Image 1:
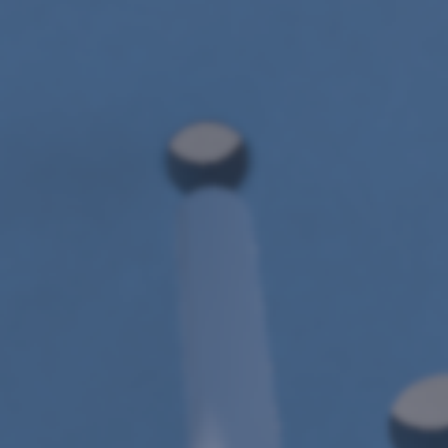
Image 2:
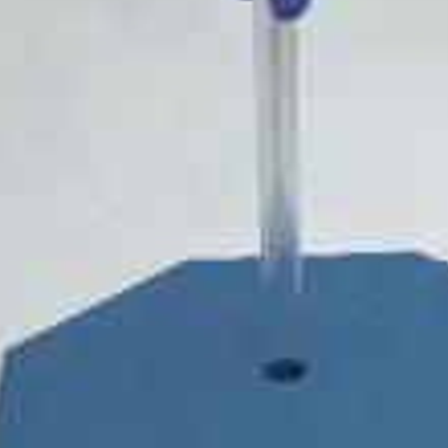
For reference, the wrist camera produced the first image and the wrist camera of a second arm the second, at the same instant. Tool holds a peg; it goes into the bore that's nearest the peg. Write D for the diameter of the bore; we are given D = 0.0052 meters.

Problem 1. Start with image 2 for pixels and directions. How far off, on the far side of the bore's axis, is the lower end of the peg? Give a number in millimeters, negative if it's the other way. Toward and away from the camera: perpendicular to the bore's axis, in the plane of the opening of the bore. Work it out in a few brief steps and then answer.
Image 2: tip at (281, 301), bore at (283, 368)
Image 1: tip at (212, 223), bore at (207, 164)
Let g be the gap along the axis, d the offset away from image 2's camera, and s the offset to the right in image 2
s ≈ 0.0 mm
In image 2 it looks 7.8 mm out along the axis: 0.85 g + 0.53 d = 7.8
In image 1 it looks 0.0 mm across the axis (right is positive): -0.83 d + 0.56 s = 0.0
Solving: g = 9.2 mm, d = 0.0 mm
Answer: 0.0
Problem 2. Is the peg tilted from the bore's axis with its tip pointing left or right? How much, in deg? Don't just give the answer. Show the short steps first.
Tip at (281, 301)
30 mm back along its center line: (275, 54)
If it were straight, that would be at (275, 54)
The difference has a component of 0.0 px right
At about 9.43 px/mm, that's 0.0 / 9.43 = 0.0 mm
Its back end leans asin(0.0 / 30) = 0° that way
Answer: 0 degrees
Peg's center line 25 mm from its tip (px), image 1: (231, 415)
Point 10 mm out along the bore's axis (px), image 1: (213, 228)
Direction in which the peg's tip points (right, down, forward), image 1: [-0.01, -0.37, 0.93]
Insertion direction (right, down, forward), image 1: [-0.01, -0.37, 0.93]
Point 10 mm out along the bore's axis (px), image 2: (281, 295)
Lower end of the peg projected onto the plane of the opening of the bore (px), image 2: (283, 368)
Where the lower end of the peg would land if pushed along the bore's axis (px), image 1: (207, 164)
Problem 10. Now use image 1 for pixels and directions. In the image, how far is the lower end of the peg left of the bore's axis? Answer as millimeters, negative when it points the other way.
0.0
